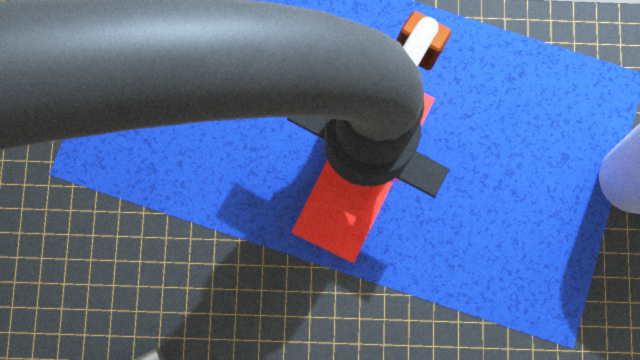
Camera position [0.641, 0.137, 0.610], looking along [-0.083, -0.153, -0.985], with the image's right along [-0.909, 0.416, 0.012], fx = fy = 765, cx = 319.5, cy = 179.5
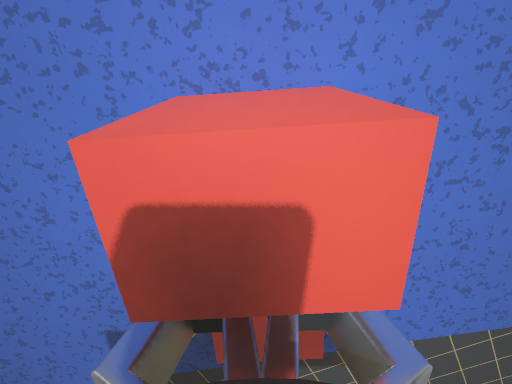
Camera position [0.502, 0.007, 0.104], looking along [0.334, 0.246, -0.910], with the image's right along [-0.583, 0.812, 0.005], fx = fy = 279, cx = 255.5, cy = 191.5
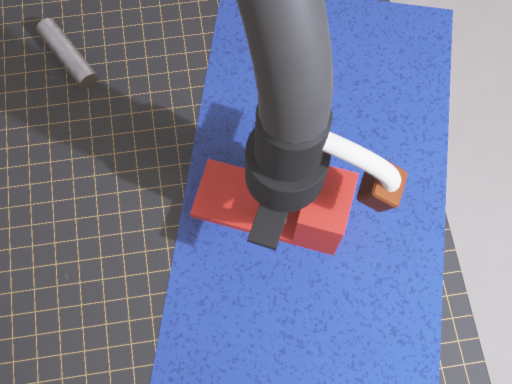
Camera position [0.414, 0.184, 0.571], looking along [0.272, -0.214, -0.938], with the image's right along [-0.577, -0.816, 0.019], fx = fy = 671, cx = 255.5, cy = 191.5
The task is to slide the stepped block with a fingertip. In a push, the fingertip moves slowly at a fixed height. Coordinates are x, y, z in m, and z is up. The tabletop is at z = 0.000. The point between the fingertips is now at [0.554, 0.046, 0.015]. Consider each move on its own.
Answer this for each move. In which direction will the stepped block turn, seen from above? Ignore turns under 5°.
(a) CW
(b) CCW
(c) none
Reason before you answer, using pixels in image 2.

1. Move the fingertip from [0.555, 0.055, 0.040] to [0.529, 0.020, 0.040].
Center of mass: [259, 215]
Path: [282, 311] to [236, 194]
Looking along the push, its line passes 0.001 m left of the center of mass.
That leaves almost no lever to turn it.
Answer: c

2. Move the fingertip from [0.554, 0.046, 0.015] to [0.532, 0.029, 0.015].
Center of mass: [259, 215]
Path: [258, 250] to [257, 183]
Looking along the push, its line passes 0.001 m left of the center of mass.
That leaves almost no lever to turn it.
Answer: c
